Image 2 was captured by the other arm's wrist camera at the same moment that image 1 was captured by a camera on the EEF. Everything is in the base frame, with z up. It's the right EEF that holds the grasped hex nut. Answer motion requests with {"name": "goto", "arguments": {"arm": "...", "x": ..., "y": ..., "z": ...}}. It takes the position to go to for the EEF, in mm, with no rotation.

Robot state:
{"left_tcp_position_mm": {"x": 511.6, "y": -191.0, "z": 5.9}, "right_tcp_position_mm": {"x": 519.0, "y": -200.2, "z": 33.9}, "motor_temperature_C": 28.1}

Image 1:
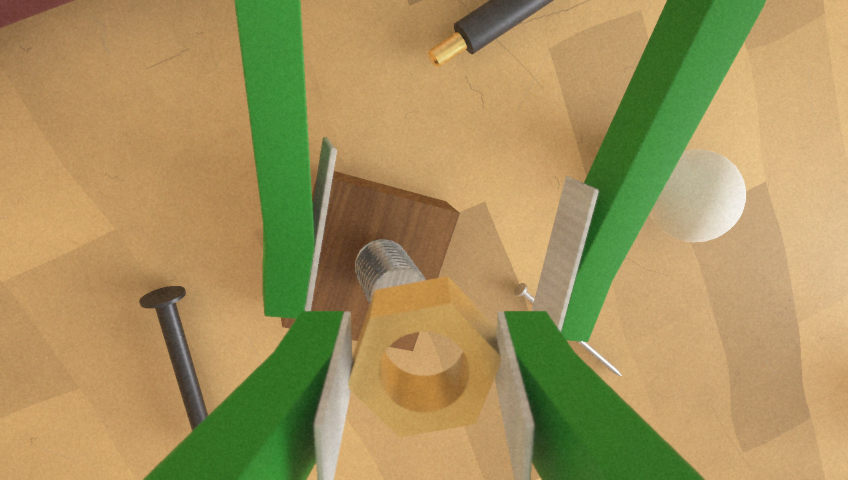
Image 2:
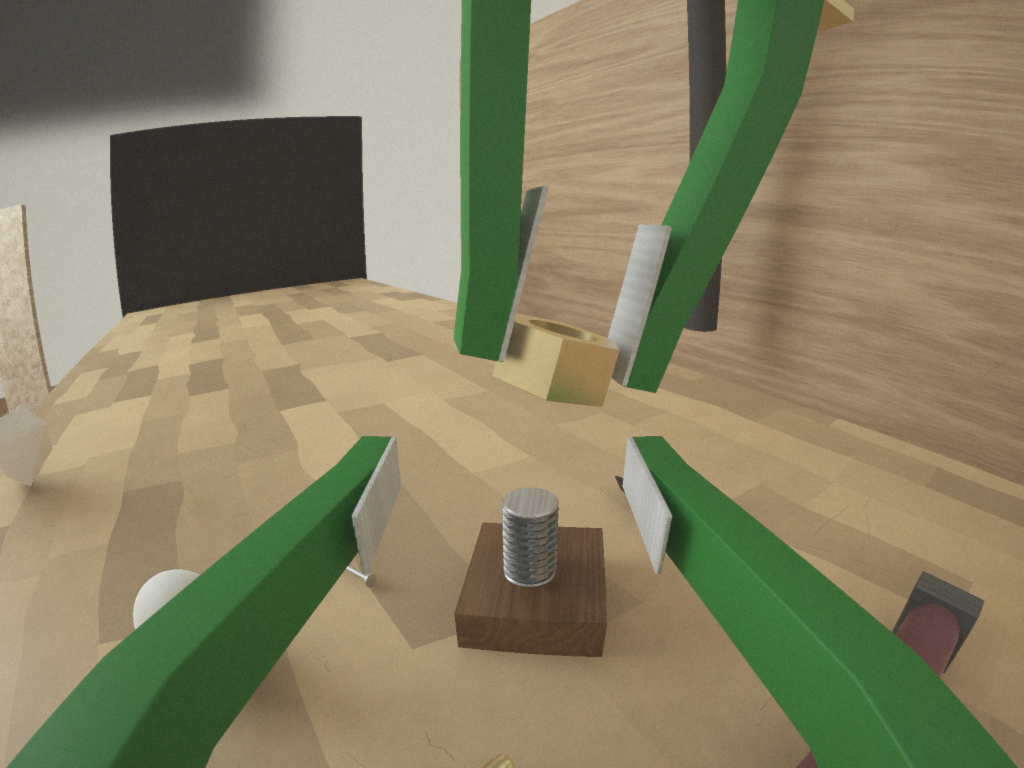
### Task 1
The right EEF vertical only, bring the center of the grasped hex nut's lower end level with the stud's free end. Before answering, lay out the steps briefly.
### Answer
Now at {"x": 519.0, "y": -200.2, "z": 33.9}
Move by {"x": 0.0, "y": 0.0, "z": -34.5}
x: 519.0 + 0.0 = 519.0
y: -200.2 + 0.0 = -200.2
z: 33.9 - 34.5 = -0.6
Answer: {"name": "goto", "arguments": {"arm": "right", "x": 519.0, "y": -200.2, "z": -0.6}}
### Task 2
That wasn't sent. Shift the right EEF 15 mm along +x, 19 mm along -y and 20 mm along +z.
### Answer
{"name": "goto", "arguments": {"arm": "right", "x": 534.0, "y": -219.2, "z": 53.9}}
